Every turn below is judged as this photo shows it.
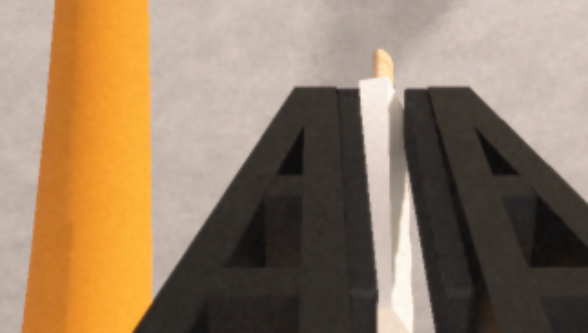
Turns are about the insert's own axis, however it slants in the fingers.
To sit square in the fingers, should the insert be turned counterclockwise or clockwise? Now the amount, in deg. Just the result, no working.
18 degrees clockwise

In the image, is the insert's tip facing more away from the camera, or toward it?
away

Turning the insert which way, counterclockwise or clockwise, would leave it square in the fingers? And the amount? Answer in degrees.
18 degrees clockwise
